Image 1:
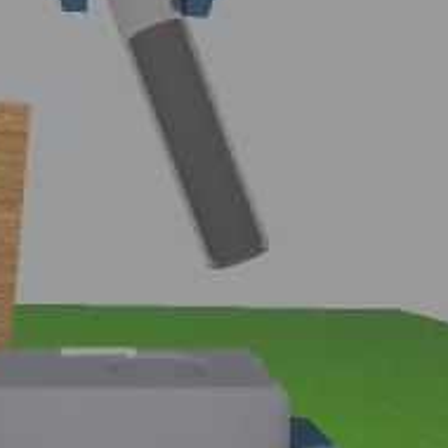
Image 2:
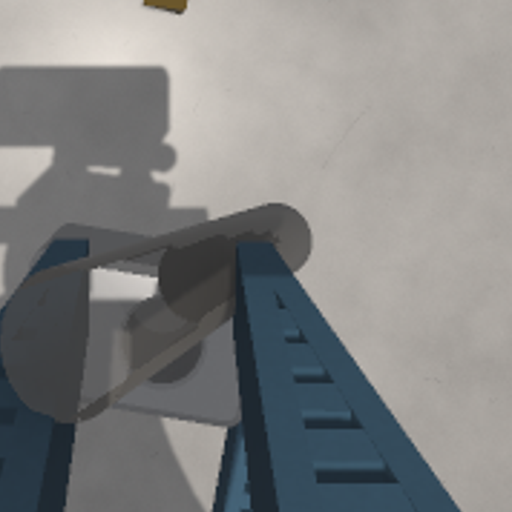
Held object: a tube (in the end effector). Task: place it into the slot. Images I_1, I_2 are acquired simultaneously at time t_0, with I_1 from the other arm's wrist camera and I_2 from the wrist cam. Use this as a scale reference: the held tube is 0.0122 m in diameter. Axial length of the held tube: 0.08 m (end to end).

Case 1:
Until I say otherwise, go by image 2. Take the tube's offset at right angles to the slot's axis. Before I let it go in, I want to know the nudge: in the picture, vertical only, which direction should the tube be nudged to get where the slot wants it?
Down

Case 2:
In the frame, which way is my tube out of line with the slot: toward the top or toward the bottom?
top

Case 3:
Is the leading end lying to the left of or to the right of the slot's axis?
Right

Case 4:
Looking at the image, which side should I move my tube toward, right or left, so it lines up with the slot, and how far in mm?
Left, 20.1 mm

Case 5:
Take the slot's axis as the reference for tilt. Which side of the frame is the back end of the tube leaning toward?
Left

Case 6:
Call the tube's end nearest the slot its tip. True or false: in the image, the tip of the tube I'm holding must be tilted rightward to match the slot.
False

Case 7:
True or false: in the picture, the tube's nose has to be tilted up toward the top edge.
True

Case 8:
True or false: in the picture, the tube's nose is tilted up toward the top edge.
False
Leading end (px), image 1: (239, 258)
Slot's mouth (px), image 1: (156, 364)
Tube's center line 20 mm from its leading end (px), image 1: (201, 156)
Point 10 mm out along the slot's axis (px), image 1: (156, 297)
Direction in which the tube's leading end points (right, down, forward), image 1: [0.35, 0.94, 0.02]
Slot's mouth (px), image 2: (162, 342)
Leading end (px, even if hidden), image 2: (278, 238)
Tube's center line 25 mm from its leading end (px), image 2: (239, 257)
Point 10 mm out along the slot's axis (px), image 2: (162, 358)
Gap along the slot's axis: 13.6 mm
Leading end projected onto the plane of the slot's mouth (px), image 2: (268, 227)
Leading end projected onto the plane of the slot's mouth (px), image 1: (239, 332)
